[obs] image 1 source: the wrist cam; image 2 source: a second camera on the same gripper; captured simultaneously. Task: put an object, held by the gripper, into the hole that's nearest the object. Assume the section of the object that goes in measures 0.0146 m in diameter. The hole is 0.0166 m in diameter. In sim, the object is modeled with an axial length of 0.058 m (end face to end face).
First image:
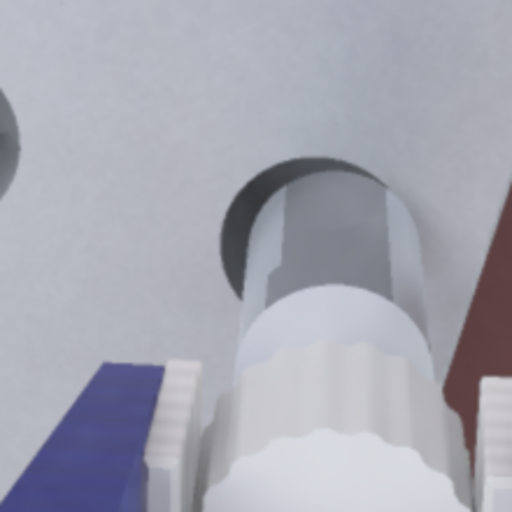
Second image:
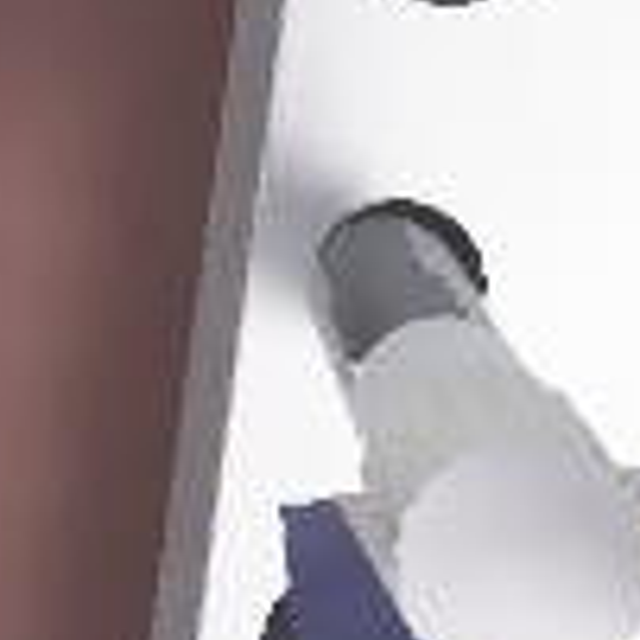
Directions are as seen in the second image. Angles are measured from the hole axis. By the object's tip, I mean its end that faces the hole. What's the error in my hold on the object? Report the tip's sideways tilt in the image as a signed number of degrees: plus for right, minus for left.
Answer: 2.0°

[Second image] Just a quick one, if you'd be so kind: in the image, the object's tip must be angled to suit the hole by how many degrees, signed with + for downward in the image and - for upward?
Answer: +2.6°

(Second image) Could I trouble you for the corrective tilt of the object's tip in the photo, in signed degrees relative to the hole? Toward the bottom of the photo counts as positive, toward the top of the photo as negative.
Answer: +2.6°

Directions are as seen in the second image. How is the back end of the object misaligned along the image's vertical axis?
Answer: Tilted down

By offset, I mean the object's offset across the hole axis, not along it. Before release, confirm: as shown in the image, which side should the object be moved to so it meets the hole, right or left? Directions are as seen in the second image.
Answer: Right

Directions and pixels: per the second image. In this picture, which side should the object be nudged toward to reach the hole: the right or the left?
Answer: It should be nudged toward the right.

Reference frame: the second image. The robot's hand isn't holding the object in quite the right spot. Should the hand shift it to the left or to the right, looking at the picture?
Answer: It should shift it to the right.
